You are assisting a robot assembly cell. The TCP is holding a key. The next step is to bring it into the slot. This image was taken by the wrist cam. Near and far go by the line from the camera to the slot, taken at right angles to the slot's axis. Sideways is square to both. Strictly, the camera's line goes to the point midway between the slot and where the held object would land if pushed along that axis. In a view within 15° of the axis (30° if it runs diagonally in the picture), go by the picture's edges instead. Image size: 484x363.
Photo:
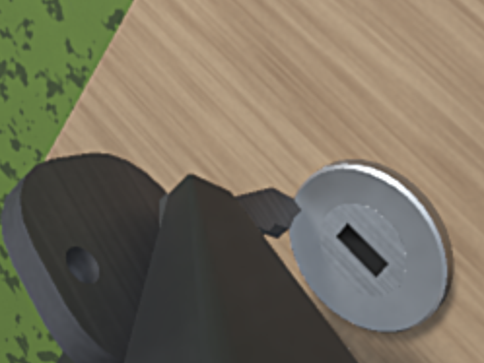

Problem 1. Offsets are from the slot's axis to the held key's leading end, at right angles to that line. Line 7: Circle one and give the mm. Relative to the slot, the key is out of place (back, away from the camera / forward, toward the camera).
Back, away from the camera, 3.6 mm

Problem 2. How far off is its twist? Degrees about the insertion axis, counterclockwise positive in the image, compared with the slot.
-7

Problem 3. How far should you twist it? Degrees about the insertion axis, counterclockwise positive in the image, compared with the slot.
+7

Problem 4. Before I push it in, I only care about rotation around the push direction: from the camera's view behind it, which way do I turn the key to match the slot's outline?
Counterclockwise

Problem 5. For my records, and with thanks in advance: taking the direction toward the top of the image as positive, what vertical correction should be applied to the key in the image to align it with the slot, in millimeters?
-9.3 mm

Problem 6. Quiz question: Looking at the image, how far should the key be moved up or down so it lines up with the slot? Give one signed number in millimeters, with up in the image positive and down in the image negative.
-9.3 mm

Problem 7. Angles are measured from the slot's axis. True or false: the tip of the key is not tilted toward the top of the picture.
True

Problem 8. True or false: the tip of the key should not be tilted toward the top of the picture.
False

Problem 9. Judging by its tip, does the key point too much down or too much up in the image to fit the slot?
down

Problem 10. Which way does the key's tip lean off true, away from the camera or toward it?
Away
